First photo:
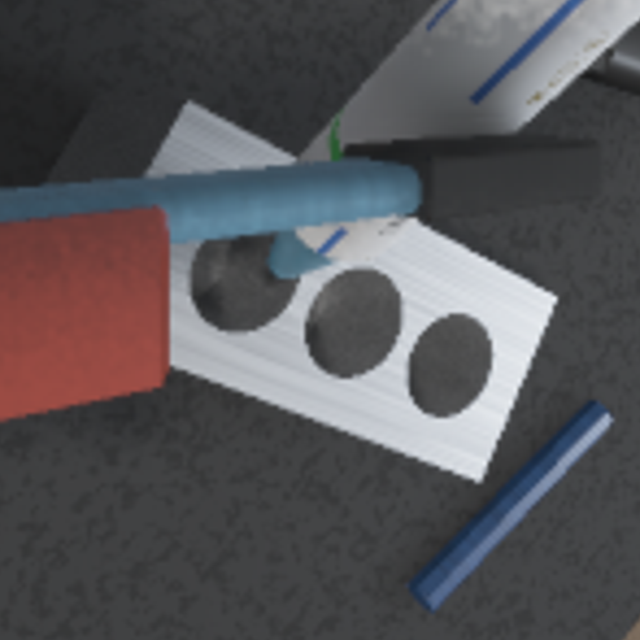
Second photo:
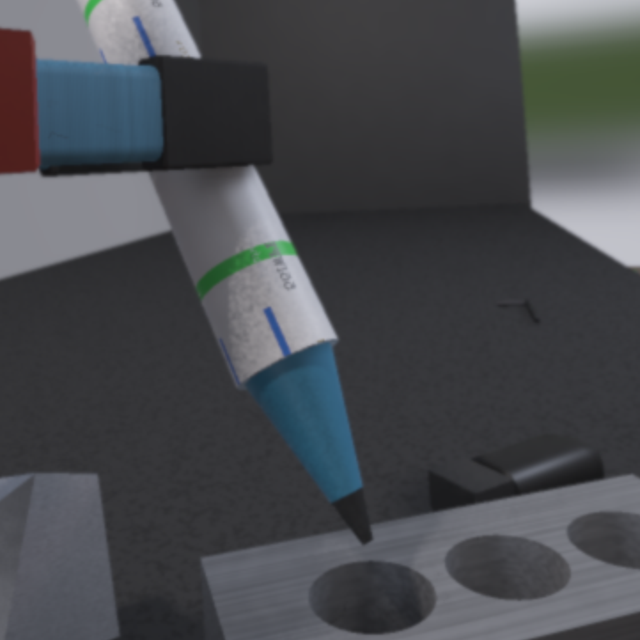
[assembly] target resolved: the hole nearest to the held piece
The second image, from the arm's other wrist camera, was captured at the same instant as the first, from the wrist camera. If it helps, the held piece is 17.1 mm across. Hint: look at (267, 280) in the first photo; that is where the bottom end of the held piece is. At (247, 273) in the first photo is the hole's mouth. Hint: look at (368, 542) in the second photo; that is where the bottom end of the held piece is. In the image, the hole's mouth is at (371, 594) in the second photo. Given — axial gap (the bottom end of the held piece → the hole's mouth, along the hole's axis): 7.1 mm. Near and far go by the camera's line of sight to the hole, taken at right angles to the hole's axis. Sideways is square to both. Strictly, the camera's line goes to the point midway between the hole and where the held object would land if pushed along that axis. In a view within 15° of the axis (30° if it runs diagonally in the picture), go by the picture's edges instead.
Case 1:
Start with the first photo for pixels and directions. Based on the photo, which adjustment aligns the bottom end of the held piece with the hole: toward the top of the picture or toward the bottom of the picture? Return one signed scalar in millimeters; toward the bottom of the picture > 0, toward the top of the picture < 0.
0.0
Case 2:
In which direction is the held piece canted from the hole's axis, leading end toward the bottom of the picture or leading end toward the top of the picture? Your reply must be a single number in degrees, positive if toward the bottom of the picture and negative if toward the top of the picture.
29
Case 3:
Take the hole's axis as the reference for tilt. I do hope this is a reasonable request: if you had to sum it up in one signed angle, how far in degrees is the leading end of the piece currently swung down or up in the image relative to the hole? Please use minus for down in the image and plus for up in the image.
-29°
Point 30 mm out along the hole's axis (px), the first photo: (346, 306)
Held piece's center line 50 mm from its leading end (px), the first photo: (426, 120)
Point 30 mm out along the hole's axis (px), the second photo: (357, 376)
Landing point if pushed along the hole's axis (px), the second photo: (371, 594)
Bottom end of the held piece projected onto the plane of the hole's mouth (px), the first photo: (246, 273)
